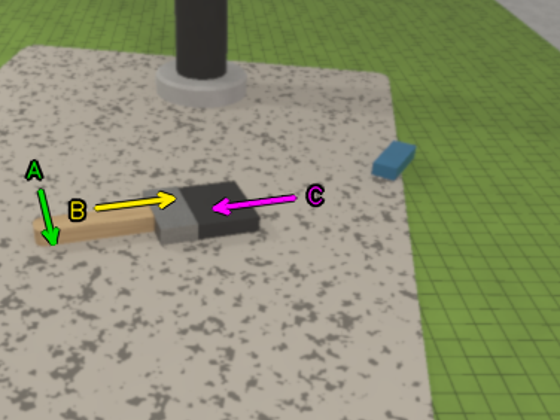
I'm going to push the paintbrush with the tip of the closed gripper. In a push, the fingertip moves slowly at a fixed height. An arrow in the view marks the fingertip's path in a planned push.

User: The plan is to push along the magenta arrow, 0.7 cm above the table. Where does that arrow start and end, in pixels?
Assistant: From (293, 197) to (215, 208)

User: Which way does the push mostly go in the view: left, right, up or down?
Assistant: left

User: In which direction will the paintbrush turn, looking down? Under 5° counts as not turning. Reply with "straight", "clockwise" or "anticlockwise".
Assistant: straight
